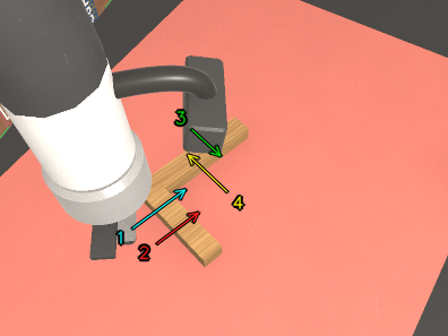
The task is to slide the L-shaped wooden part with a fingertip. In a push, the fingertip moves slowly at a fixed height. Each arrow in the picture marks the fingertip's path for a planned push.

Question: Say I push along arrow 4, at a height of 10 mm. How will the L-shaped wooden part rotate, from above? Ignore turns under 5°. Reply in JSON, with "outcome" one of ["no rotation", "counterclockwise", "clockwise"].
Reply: {"outcome": "counterclockwise"}
